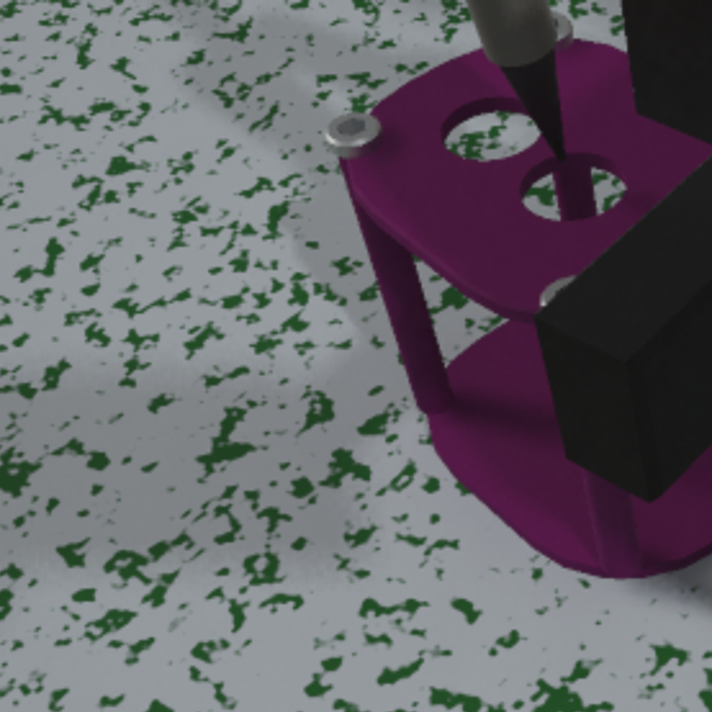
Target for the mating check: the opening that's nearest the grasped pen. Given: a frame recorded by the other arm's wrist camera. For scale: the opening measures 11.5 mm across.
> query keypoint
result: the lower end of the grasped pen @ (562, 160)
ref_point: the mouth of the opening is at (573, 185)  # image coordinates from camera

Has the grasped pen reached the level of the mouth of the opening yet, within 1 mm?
no

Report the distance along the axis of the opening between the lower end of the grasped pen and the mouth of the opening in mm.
3.5 mm

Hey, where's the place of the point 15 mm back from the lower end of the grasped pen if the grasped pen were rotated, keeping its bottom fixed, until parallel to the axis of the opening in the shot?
(539, 32)

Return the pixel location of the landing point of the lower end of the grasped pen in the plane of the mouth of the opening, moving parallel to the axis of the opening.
(567, 187)

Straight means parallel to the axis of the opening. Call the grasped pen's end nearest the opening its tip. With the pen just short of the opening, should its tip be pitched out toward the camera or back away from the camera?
Out toward the camera

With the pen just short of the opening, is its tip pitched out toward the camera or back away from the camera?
Back away from the camera

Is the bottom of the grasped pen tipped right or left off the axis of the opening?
right

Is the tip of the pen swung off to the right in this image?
Yes.

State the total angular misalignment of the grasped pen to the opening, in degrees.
8°
